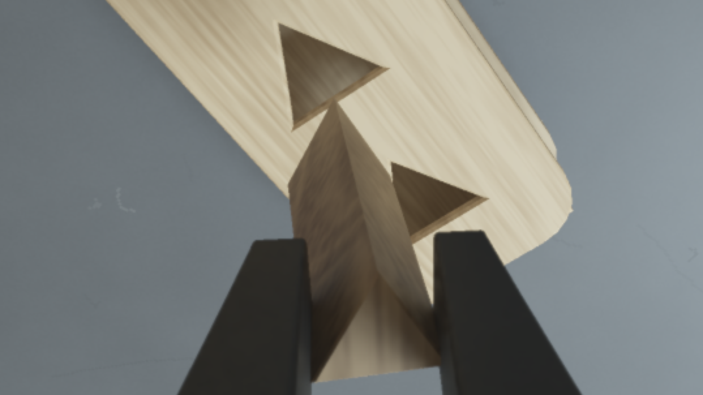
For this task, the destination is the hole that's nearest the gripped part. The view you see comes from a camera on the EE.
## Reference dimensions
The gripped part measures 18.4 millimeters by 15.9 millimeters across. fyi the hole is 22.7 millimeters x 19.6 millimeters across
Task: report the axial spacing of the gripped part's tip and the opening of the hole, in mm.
28

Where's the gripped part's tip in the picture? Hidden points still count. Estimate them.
(337, 152)

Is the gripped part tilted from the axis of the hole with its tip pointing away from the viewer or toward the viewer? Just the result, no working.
away

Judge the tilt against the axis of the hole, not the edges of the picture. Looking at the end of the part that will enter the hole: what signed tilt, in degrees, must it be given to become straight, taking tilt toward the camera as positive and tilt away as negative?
4°

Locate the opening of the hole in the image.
(318, 74)

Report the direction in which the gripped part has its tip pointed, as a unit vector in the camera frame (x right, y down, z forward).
[-0.22, -0.47, 0.86]

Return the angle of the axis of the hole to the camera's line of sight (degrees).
25

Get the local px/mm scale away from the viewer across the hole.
4.6

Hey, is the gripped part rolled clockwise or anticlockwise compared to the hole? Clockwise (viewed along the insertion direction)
clockwise

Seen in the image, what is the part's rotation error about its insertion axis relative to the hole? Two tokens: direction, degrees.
clockwise 34

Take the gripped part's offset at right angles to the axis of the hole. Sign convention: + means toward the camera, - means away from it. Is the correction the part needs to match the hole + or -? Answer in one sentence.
The correction is +.

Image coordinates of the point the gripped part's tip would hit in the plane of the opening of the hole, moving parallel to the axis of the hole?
(338, 85)

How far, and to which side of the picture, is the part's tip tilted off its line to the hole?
6° to the left

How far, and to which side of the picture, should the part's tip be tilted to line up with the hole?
6° to the right

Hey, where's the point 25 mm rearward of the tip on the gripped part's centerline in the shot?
(352, 220)

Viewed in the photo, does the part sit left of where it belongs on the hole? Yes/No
No

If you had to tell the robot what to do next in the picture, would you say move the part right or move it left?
I'd say move it left.
